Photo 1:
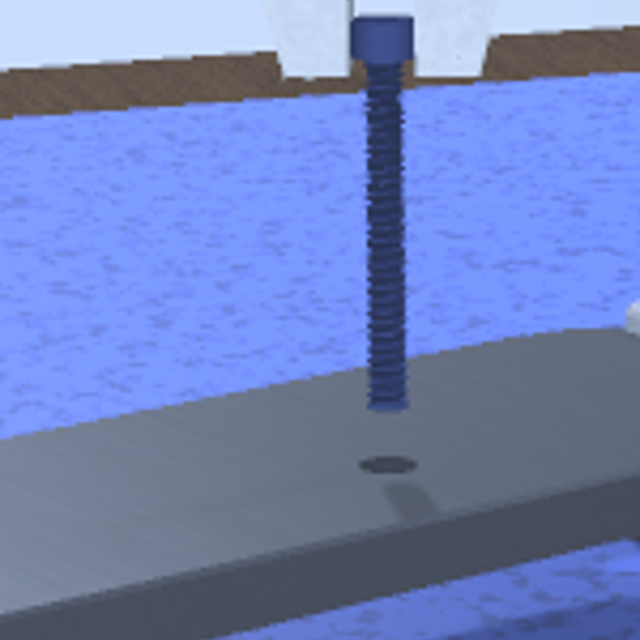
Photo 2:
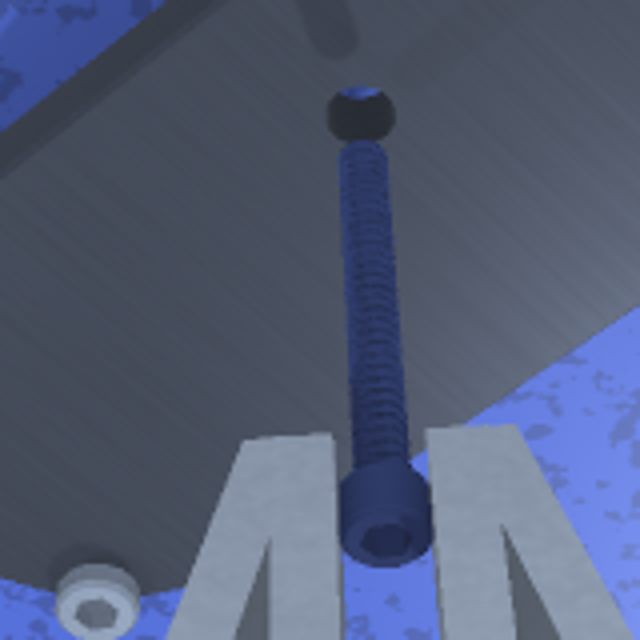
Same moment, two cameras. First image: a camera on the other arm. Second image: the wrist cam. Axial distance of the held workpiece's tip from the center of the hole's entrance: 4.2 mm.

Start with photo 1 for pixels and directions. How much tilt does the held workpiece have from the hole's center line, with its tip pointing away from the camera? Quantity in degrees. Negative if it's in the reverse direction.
-5.2
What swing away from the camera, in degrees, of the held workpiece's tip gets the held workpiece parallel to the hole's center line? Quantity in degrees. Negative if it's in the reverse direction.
5.2
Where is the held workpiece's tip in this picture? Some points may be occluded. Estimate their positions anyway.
[388, 408]
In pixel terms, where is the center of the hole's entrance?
[388, 465]
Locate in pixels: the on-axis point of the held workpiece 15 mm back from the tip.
[385, 197]
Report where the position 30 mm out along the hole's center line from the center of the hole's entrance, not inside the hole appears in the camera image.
[385, 47]
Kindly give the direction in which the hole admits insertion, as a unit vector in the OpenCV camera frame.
[-0.01, 0.97, 0.25]
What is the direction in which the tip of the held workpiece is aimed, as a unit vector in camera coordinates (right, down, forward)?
[0.00, 0.99, 0.16]
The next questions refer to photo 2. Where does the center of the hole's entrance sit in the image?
[360, 115]
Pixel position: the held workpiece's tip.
[362, 157]
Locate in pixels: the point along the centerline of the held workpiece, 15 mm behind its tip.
[374, 347]
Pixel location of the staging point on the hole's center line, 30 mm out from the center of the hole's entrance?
[377, 478]
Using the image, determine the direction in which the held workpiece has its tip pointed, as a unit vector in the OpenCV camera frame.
[0.00, -0.53, 0.85]
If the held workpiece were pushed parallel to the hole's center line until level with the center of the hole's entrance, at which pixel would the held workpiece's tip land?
[360, 115]
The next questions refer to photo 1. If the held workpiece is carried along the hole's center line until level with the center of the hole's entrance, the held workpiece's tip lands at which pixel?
[388, 465]
